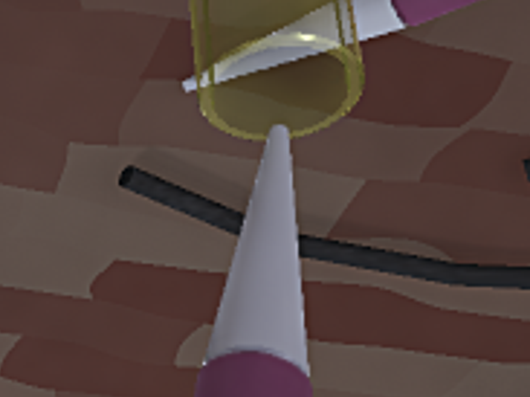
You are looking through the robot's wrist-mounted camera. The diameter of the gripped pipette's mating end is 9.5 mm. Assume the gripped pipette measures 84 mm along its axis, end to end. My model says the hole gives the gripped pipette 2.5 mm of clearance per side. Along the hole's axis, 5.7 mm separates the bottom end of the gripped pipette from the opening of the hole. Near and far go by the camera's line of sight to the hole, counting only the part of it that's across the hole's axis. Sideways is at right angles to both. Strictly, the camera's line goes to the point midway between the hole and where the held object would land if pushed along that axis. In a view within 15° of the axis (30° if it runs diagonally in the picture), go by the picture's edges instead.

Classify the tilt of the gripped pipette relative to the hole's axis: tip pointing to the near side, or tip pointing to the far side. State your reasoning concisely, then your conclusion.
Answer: Tip at [279, 131]
30 mm back along its center line: [259, 332]
If it were straight, that would be at [307, 363]
The difference has a component of 28.6 px to the near side
At about 5.69 px/mm, that's 28.6 / 5.69 = 5.0 mm
Its back end leans asin(5.0 / 30) = 10° that way, so its tip points to the far side
Answer: far side

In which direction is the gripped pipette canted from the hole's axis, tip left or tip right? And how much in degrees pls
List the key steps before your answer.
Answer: Tip at [279, 131]
30 mm back along its center line: [259, 332]
If it were straight, that would be at [307, 363]
The difference has a component of 43.6 px left
At about 11.16 px/mm, that's 43.6 / 11.16 = 3.9 mm
Its back end leans asin(3.9 / 30) = 7° that way, so its tip points right
Answer: 7 degrees right

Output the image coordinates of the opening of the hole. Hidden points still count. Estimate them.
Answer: [279, 92]

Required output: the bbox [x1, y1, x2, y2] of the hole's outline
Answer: [211, 45, 350, 135]

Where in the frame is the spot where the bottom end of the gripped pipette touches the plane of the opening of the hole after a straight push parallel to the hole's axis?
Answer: [274, 93]

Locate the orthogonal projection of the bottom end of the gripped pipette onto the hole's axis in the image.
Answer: [284, 131]
